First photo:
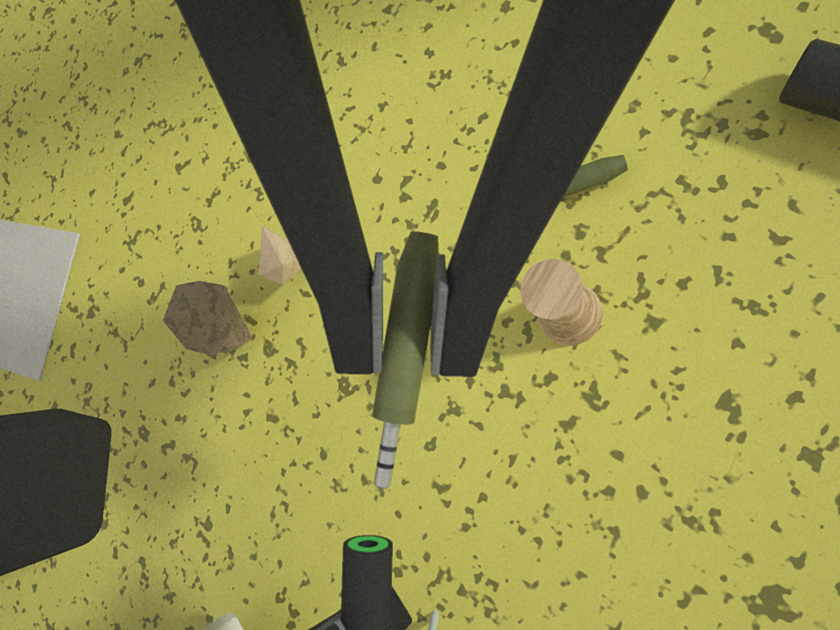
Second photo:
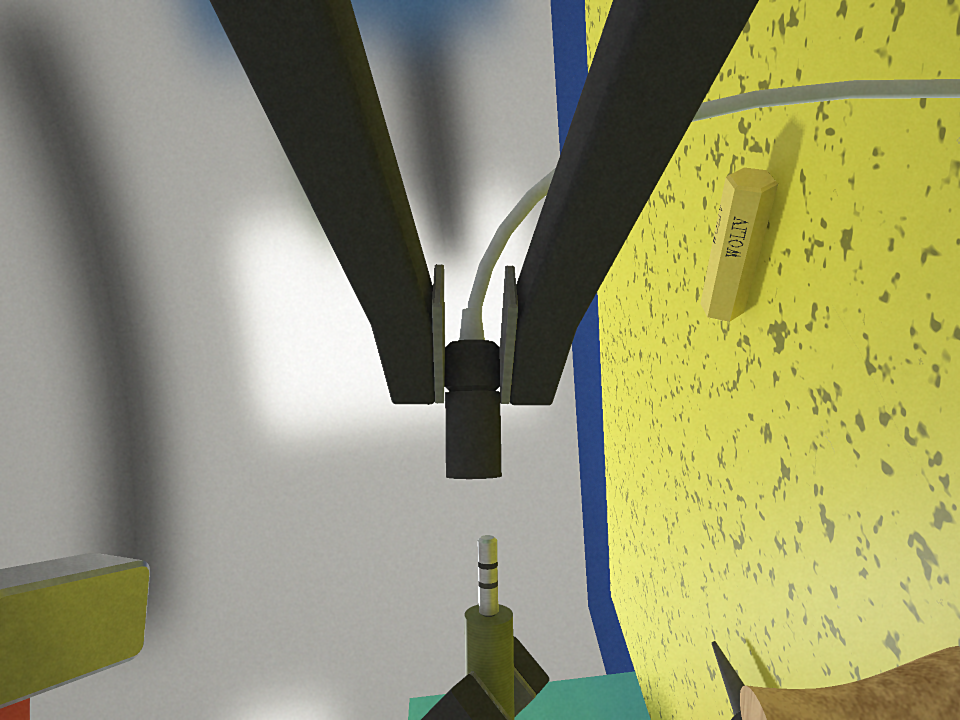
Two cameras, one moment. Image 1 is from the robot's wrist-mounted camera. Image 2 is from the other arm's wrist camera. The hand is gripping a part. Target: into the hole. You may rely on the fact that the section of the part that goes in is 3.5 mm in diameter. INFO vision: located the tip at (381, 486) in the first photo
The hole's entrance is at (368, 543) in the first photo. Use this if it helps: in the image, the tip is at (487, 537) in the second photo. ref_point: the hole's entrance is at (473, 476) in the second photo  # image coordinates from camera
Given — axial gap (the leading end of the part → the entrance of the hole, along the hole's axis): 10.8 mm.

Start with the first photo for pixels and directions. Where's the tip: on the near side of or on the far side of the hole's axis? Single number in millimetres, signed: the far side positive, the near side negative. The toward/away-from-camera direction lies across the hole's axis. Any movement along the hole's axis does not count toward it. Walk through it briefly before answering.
The first photo: tip at (381, 486), hole at (368, 543)
The second photo: tip at (487, 537), hole at (473, 476)
Let g be the gap along the axis, d the offset away from the first photo's camera, and s the offset to the right in the first photo
s ≈ 2.4 mm
In the first photo it looks 10.6 mm out along the axis: 0.94 g + 0.35 d = 10.6
In the second photo it looks 2.3 mm across the axis (right is positive): 0.89 d + 0.46 s = 2.3
Solving: g = 10.8 mm, d = 1.3 mm
So: 1.3
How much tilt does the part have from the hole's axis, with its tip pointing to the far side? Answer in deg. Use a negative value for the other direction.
4
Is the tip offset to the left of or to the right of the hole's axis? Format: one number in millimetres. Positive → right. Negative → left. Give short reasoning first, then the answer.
Tip at (381, 486), hole at (368, 543)
Gap along the axis ≈ 10.8 mm
Pushed straight in, it lands at (380, 541)
Its miss has a component of 12.0 px right
Scale that way ≈ 5.02 px/mm
Offset = 12.0 / 5.02 = 2.4 mm
So: 2.4
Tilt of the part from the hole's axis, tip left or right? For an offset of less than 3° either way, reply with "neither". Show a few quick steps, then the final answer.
Tip at (381, 486)
50 mm back along its center line: (422, 242)
If it were straight, that would be at (388, 240)
The difference has a component of 33.8 px right
At about 4.93 px/mm, that's 33.8 / 4.93 = 6.9 mm
Its tail end leans asin(6.9 / 50) = 8° that way, so its tip points left
So: left
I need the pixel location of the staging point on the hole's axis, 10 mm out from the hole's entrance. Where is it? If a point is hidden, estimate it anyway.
(369, 492)
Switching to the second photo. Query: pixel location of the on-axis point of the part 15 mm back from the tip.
(488, 619)
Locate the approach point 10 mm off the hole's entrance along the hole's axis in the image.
(474, 534)
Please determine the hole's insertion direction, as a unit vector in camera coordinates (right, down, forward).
[-0.01, -1.00, 0.10]
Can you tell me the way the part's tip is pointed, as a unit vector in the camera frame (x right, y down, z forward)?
[-0.02, -1.00, -0.06]
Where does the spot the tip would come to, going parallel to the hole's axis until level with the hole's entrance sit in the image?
(486, 475)
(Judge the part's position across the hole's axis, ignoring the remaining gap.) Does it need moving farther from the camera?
No.
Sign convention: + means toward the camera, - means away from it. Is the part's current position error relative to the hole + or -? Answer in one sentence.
The error is -.
